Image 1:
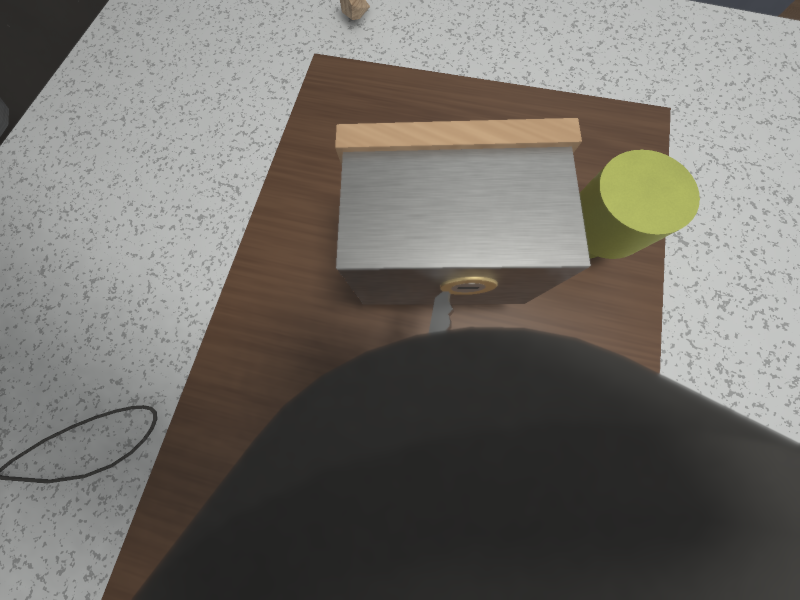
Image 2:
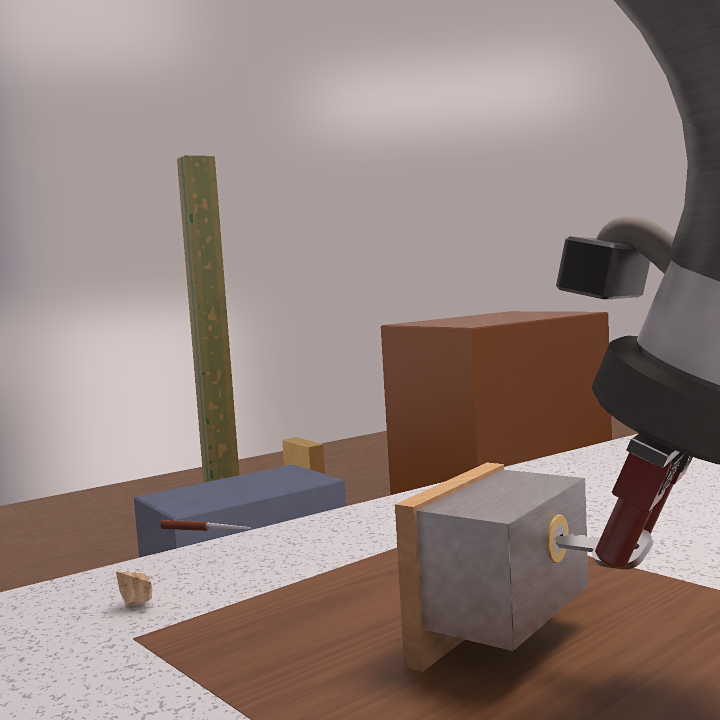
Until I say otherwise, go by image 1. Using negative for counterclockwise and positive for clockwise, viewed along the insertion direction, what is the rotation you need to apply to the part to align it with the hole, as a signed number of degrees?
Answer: +24°

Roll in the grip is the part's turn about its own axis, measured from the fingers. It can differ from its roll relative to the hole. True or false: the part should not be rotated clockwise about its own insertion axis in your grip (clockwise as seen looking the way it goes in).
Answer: False

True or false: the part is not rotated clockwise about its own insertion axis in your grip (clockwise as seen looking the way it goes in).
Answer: True

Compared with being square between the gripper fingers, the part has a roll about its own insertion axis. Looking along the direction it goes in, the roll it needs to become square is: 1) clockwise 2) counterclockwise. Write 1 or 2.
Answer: 1

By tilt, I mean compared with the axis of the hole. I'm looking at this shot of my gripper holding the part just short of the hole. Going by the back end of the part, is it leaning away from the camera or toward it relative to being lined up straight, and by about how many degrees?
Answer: Toward the camera, 7°

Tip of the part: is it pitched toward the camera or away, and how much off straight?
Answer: Away, 7°

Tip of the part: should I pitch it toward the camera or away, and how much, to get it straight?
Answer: Toward, 7°

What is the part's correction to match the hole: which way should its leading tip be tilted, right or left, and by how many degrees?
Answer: Left, 11 degrees

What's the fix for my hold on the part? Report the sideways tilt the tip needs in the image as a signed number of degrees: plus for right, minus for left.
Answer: -11°

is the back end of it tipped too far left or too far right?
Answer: left

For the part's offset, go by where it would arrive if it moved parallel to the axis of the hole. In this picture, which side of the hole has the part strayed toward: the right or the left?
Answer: It has strayed toward the left.

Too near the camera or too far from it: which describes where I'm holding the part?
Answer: Too near the camera.

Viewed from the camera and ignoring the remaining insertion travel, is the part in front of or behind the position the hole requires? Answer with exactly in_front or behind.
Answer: in_front

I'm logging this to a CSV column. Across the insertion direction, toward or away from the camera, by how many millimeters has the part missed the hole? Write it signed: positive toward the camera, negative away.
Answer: 4.7
